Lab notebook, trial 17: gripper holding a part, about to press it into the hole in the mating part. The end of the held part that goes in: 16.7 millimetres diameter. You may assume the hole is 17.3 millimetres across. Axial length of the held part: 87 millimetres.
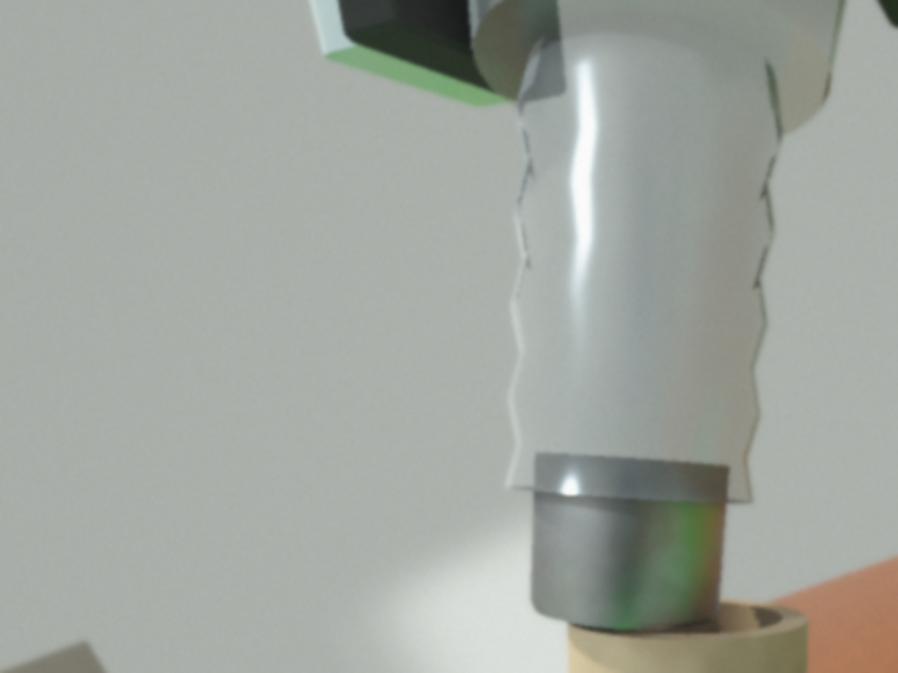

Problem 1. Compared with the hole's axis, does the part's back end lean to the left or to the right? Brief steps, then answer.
Leading end at (624, 611)
30 mm back along its center line: (644, 256)
If it were straight, that would be at (620, 255)
The difference has a component of 24.1 px to the right
At about 12.06 px/mm, that's 24.1 / 12.06 = 2.0 mm
Its back end leans asin(2.0 / 30) = 4° that way, so its leading end points to the left
=> Right
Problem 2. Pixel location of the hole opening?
(687, 615)
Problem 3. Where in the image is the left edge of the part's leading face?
(535, 606)
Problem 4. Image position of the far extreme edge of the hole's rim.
(684, 601)
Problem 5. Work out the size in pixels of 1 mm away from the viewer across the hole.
2.0
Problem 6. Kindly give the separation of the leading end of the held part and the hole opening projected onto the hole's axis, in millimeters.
0.7
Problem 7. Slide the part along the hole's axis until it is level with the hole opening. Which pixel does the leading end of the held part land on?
(624, 619)
